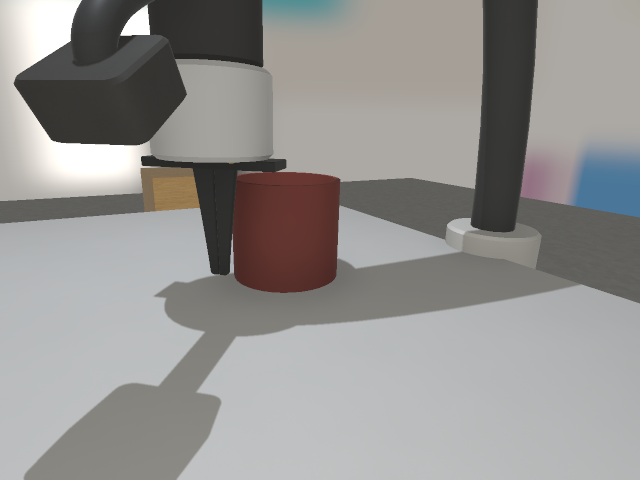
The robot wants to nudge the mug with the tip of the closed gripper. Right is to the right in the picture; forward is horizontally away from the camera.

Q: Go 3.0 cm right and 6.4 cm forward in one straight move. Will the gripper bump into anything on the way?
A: Yes
